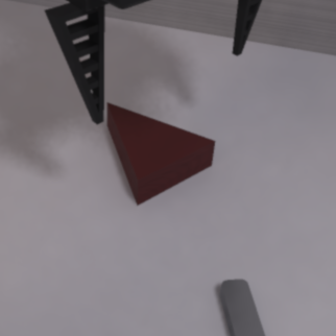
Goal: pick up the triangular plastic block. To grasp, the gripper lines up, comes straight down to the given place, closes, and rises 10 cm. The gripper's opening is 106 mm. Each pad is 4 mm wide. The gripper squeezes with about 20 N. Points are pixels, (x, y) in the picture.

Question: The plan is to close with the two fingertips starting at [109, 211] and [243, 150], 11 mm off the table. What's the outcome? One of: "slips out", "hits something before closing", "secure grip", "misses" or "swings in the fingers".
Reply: misses
